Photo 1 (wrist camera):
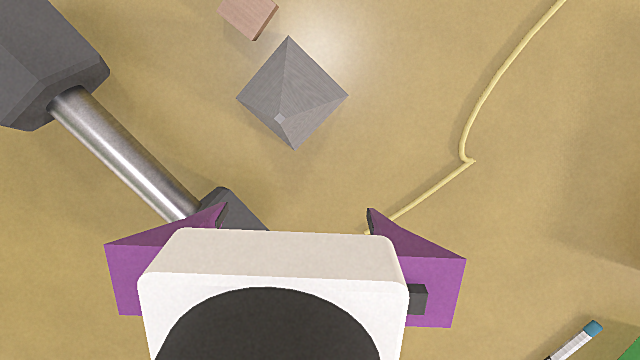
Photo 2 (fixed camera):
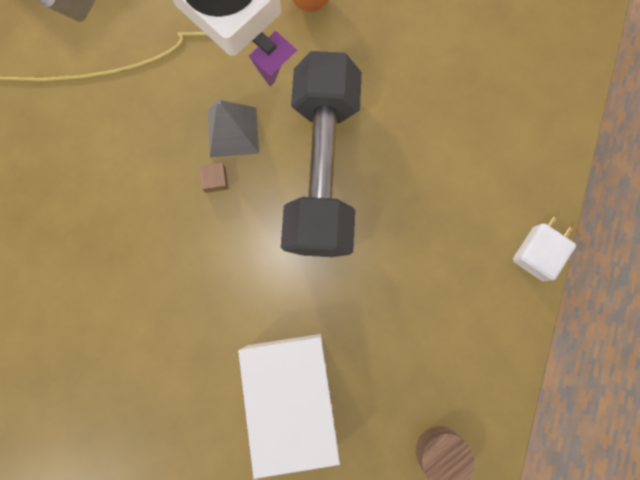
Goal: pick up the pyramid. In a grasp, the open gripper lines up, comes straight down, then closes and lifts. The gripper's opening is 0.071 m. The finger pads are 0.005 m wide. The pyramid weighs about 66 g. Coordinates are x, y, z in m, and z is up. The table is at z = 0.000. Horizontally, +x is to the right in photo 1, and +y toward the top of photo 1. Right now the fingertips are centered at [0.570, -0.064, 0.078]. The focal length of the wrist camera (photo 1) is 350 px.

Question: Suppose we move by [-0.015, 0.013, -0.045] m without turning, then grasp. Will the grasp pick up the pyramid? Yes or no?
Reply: No
